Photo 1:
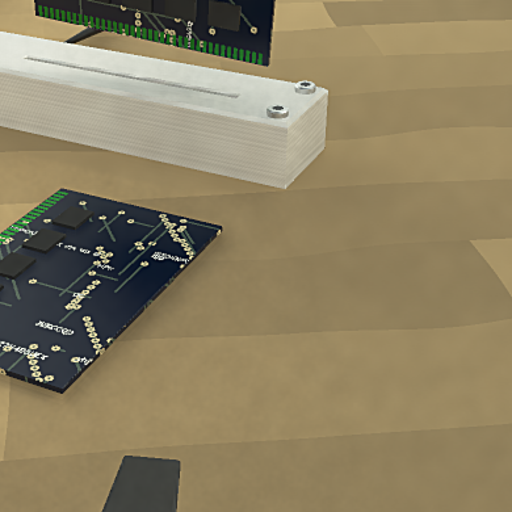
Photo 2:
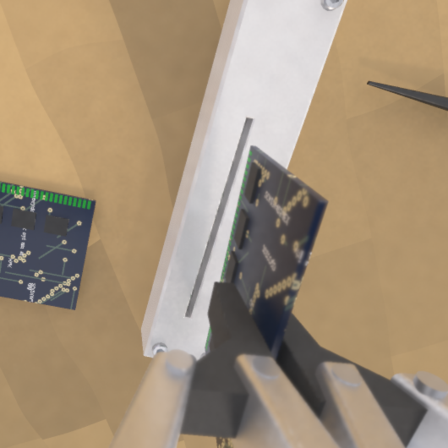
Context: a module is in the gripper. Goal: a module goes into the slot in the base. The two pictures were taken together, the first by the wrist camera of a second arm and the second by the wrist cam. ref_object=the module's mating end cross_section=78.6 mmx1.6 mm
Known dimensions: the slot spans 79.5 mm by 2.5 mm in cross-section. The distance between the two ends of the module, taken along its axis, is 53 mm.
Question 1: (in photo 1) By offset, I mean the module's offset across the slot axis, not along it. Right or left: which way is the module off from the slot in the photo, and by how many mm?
Right, 8.0 mm
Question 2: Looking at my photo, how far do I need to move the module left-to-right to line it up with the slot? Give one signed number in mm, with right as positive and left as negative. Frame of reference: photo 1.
-8.0 mm
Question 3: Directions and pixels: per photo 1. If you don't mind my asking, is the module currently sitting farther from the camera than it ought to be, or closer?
closer
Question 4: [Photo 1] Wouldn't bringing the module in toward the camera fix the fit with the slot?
No
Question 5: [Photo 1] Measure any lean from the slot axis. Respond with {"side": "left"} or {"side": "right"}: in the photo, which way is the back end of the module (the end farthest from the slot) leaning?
{"side": "right"}
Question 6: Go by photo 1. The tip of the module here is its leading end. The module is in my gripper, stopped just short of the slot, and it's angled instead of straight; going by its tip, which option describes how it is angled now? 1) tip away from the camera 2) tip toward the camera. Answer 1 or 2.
1
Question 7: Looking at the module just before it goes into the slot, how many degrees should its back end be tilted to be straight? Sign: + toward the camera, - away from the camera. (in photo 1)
-9°
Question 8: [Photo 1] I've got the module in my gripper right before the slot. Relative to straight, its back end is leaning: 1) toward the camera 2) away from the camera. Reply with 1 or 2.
1
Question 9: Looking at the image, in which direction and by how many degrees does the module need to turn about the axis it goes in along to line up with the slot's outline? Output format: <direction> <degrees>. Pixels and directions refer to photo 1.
clockwise 7
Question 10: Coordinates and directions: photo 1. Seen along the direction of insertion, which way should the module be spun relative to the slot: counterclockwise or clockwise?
It should be spun clockwise.
